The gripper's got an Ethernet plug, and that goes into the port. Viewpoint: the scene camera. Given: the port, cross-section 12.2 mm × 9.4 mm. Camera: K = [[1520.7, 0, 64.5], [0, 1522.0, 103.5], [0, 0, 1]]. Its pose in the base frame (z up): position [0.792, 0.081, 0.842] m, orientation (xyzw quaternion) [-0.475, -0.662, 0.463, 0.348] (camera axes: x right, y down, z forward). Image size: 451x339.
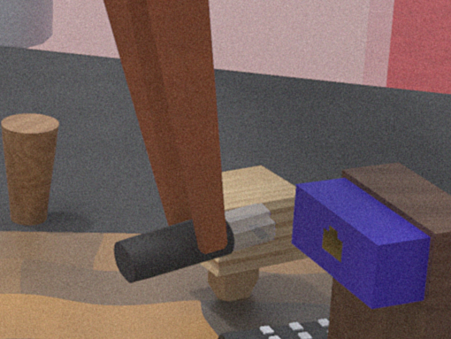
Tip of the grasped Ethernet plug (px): (265, 221)
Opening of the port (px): (332, 244)
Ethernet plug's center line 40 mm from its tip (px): (152, 253)
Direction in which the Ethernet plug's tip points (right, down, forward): [0.91, -0.22, 0.35]
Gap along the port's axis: 2.3 cm
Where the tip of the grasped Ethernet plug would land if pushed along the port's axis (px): (329, 212)
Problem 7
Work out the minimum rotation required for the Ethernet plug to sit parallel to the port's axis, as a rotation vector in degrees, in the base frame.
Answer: [-5, -4, -3]
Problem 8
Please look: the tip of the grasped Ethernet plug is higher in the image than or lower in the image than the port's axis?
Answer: Higher
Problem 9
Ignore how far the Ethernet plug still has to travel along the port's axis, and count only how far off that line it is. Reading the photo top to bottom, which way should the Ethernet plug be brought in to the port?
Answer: Toward the bottom
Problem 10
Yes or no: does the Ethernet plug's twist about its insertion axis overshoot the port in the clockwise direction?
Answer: Yes
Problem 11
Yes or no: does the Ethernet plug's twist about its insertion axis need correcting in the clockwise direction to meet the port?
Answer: No
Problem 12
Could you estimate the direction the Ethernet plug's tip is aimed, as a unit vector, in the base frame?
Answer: [-0.67, 0.74, 0.11]
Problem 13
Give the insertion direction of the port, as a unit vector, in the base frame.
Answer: [-0.62, 0.78, 0.00]
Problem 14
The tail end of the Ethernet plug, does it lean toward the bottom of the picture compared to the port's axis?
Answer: Yes
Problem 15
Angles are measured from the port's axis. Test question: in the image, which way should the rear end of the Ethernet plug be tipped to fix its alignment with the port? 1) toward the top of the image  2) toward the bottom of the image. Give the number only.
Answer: 1
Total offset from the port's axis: 1.0 cm
